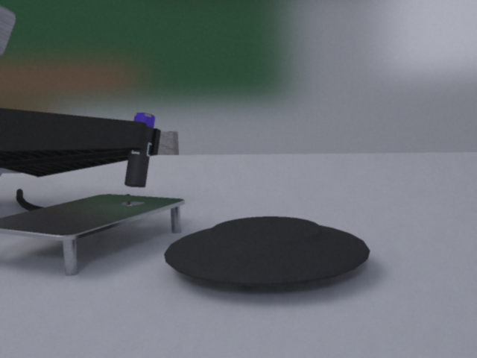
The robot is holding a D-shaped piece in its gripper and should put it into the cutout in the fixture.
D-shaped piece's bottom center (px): (134, 186)
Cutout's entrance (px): (132, 203)
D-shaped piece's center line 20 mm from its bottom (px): (140, 148)
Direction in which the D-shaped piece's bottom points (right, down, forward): [-0.11, 0.98, -0.16]
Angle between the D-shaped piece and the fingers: 90°

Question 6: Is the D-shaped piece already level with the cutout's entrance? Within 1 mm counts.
No
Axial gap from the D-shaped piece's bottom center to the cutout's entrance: 0.0085 m
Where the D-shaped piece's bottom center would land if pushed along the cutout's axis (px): (135, 202)

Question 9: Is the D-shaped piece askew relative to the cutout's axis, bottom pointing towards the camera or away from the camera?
Towards

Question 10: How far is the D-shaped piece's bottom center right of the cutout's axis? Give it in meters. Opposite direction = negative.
+0.0016

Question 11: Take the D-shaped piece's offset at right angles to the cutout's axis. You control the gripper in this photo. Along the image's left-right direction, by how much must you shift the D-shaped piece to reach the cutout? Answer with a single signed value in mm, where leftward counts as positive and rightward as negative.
+1.6 mm

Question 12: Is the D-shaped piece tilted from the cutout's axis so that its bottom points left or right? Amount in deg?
12° left

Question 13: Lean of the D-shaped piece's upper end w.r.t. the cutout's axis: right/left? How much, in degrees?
12° right
